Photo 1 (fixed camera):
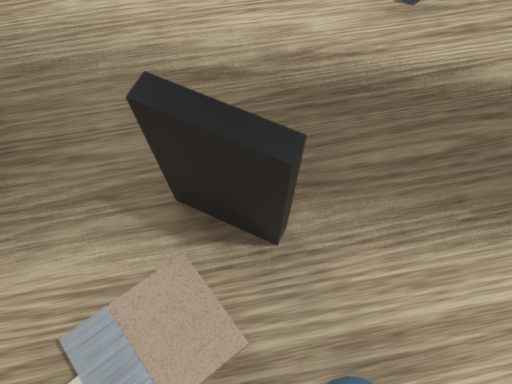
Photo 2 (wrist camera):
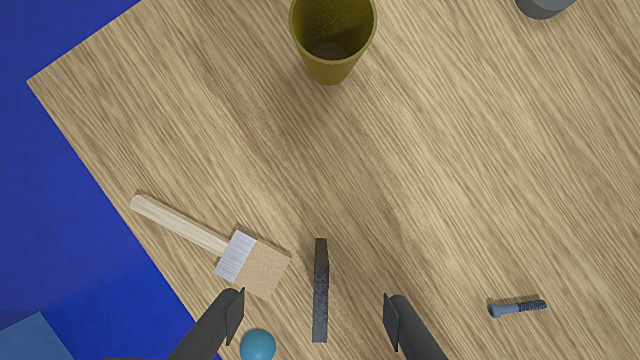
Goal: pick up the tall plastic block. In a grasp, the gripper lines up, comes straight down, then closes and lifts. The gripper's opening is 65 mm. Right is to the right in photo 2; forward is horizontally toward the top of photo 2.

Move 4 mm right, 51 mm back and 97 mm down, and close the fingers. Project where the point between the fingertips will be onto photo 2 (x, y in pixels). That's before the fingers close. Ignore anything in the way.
[321, 310]

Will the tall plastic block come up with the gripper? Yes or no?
No

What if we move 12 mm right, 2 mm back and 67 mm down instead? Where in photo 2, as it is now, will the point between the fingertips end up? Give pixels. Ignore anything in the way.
[331, 262]

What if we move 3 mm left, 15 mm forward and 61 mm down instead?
[311, 240]

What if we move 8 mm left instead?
[295, 304]

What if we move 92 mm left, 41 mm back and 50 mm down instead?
[173, 329]

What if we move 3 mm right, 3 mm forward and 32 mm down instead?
[320, 273]

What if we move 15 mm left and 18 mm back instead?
[281, 342]

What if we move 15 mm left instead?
[280, 304]
